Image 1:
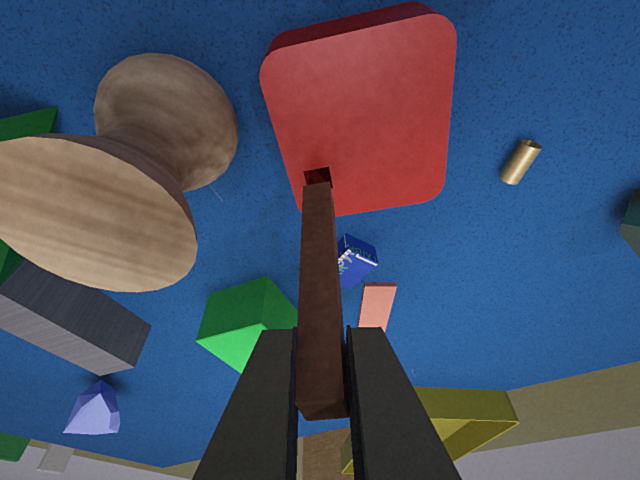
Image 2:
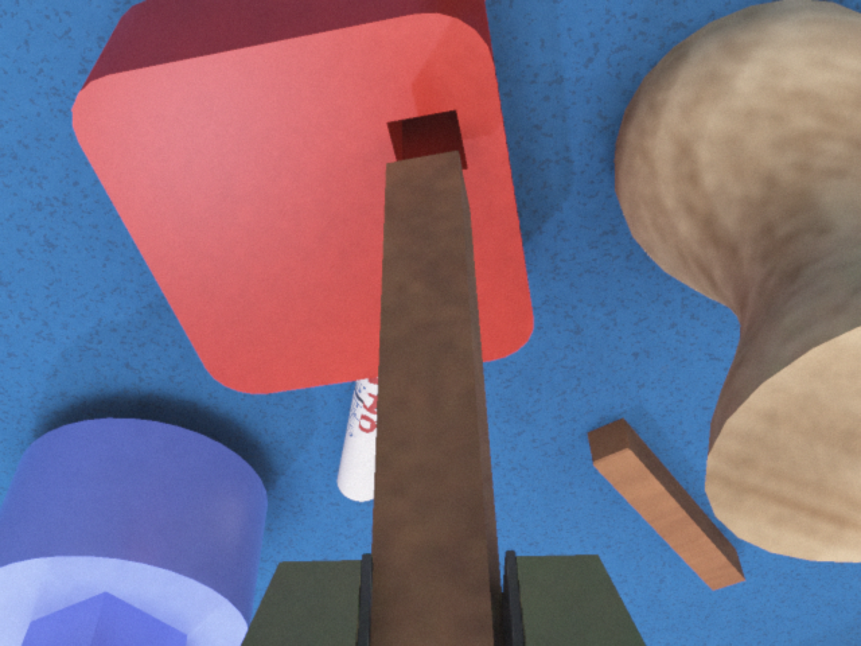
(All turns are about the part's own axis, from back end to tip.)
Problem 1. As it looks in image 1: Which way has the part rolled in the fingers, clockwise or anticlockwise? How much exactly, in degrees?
10° anticlockwise
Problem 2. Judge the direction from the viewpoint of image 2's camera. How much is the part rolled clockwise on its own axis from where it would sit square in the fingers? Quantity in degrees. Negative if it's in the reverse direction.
-10
